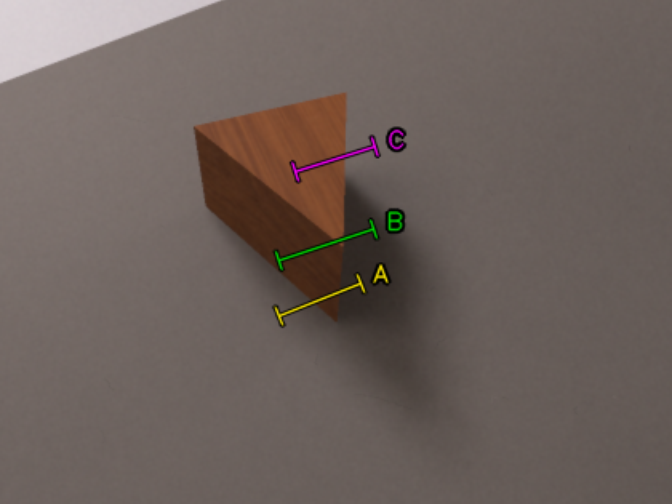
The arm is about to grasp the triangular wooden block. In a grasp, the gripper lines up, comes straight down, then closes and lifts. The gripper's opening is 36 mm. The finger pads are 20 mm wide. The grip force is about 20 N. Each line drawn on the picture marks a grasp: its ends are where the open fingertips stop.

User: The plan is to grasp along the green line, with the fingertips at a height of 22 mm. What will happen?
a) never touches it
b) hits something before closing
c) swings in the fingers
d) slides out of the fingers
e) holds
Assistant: e
